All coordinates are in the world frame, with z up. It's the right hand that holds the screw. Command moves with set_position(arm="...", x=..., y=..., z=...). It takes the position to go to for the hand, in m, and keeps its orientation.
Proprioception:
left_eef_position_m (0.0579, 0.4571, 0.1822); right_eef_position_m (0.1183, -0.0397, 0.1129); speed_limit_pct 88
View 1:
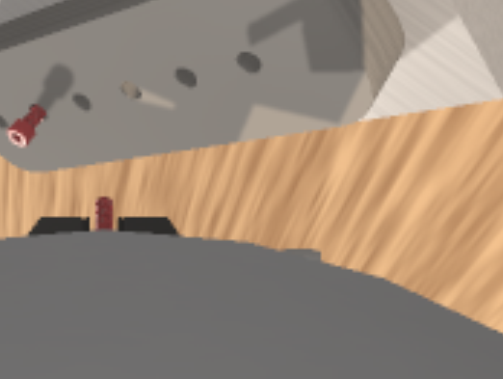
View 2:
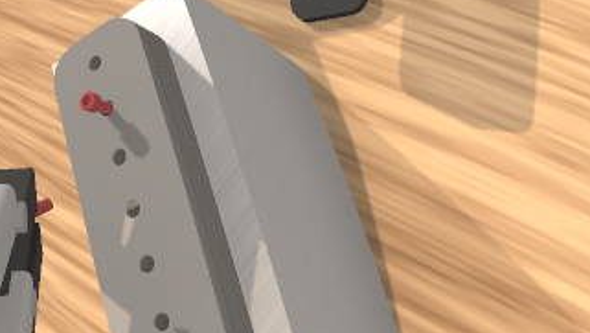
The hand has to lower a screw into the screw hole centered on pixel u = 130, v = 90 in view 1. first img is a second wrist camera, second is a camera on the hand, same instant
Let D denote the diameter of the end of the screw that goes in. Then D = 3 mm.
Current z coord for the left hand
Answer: 0.1822 m
